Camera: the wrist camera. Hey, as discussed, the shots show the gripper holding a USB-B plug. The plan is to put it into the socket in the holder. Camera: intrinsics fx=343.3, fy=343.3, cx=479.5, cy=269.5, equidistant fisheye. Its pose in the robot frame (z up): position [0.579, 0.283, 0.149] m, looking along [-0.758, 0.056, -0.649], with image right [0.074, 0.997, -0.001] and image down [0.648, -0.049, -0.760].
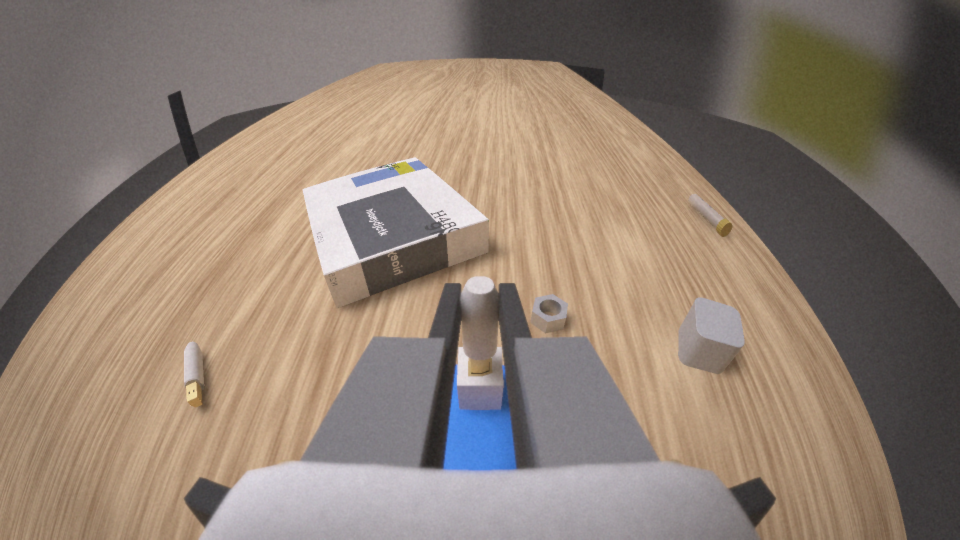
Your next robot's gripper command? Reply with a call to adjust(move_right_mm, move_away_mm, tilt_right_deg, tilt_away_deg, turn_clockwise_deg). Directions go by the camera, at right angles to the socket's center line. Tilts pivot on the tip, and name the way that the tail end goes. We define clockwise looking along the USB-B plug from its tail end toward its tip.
adjust(0.0, -0.2, 0, 0, 0)

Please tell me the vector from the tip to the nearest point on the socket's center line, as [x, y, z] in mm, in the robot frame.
[0.2, 0.0, 0.0]

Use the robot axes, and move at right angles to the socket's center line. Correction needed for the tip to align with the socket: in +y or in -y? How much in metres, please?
0.0000 m

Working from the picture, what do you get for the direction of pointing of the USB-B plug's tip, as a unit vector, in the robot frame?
[0.00, 0.00, -1.00]

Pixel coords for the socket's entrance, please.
(480, 365)

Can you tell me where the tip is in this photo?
(480, 365)

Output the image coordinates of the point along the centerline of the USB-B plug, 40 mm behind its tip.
(479, 297)

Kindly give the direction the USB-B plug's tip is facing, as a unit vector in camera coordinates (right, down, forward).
[0.00, 0.76, 0.65]

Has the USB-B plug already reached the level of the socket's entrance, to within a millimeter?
yes

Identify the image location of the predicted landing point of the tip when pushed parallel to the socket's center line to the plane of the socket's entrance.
(480, 365)
